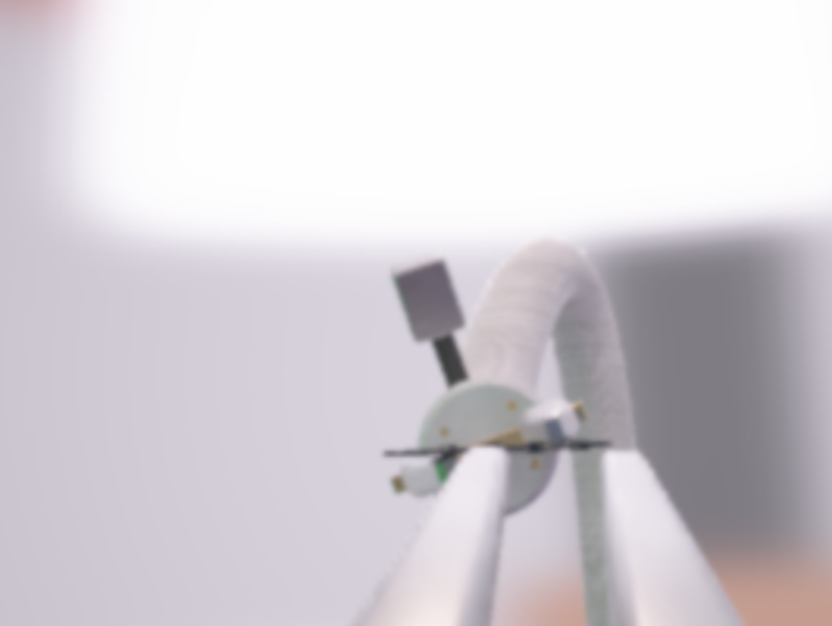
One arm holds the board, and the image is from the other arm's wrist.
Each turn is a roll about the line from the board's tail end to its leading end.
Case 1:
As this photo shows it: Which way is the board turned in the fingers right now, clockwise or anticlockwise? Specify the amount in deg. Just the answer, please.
clockwise, 19 deg
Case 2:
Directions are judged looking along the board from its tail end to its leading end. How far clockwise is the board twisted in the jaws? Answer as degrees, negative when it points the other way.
-19
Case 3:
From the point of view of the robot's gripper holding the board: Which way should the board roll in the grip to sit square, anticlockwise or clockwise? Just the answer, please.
clockwise
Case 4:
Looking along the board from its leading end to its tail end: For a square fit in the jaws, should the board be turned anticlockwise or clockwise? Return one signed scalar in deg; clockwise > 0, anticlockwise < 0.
-19
